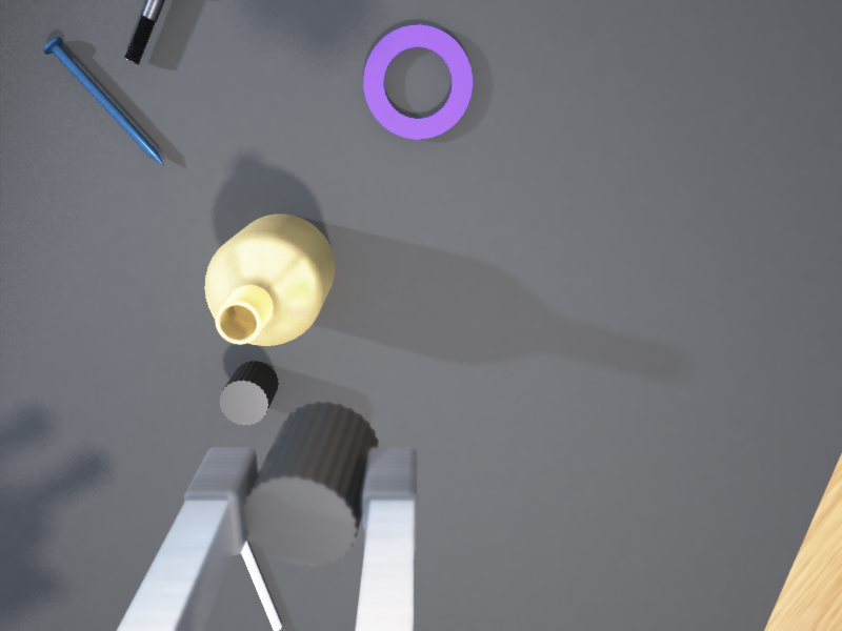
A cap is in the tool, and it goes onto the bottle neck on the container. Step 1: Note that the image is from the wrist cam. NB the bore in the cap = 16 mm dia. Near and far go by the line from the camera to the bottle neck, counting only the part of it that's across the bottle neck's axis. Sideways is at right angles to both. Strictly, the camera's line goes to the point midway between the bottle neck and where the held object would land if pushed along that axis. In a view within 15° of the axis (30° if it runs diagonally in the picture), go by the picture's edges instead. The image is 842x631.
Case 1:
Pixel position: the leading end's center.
(329,444)
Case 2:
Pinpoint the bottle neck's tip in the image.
(238,322)
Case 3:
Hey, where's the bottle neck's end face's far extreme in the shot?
(228,341)
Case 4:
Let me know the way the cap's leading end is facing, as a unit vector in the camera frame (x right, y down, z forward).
[0.12, -0.45, 0.89]
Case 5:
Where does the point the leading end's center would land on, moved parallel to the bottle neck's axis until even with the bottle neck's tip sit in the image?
(362,314)
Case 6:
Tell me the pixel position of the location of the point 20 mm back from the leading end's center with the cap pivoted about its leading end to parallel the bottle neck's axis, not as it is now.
(315,497)
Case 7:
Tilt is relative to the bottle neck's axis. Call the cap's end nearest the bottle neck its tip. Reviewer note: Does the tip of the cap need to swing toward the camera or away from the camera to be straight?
The tip needs to swing 12° away from the camera.
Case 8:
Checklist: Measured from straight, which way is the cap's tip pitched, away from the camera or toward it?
The tip is pitched 12° toward the camera.
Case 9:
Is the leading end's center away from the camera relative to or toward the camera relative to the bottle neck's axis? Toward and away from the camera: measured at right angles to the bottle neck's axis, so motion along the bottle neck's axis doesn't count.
toward
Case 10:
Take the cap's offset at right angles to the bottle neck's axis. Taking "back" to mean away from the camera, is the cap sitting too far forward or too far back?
too far forward
